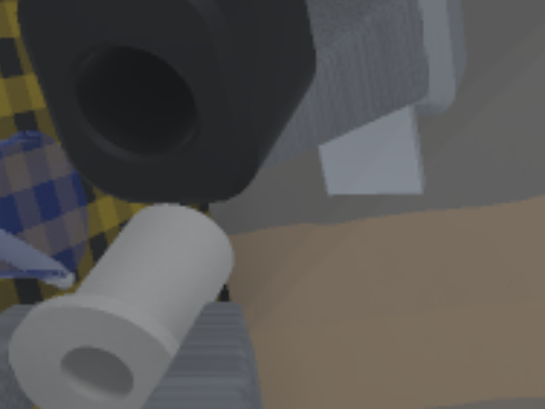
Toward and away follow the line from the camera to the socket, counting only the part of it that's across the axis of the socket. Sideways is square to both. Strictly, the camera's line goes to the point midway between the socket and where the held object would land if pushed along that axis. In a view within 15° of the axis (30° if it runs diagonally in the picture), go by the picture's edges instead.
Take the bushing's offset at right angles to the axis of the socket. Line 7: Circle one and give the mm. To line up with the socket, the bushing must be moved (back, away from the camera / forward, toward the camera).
Forward, toward the camera, 2.8 mm
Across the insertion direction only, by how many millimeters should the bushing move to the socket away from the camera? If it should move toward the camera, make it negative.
-2.8 mm
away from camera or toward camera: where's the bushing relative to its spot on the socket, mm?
away from camera, 2.8 mm
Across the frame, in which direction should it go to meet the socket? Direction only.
left
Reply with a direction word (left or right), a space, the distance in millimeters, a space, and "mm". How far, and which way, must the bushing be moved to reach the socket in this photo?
left 13.7 mm
